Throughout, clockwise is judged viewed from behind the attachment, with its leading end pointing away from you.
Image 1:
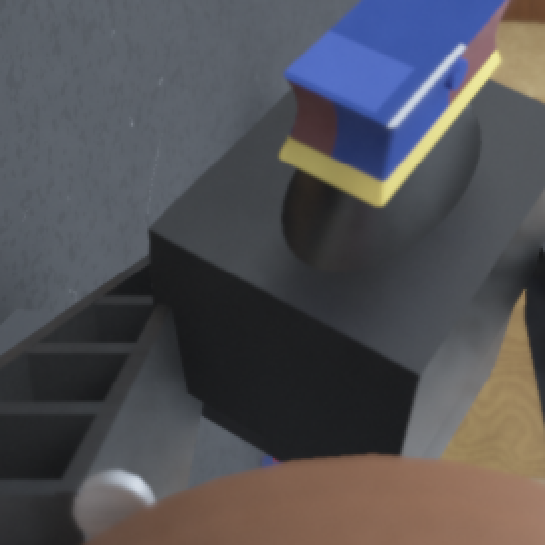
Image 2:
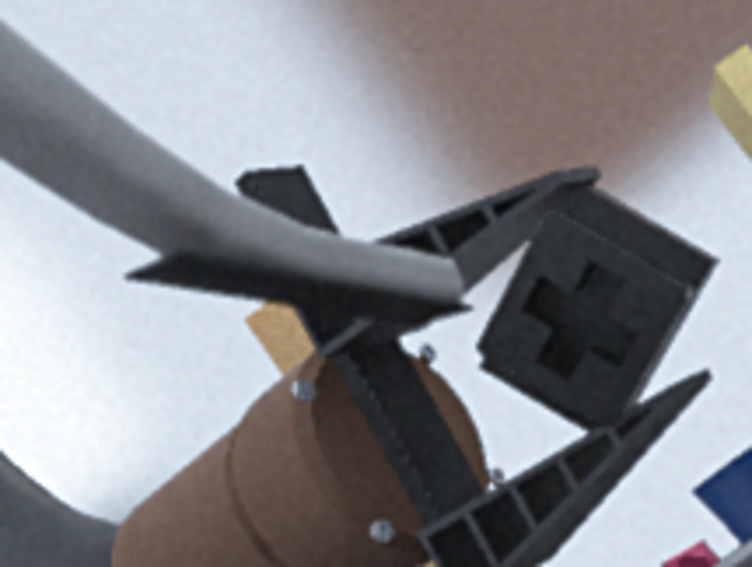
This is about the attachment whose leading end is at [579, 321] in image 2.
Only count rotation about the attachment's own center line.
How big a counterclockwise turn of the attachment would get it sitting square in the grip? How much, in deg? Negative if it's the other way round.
+30
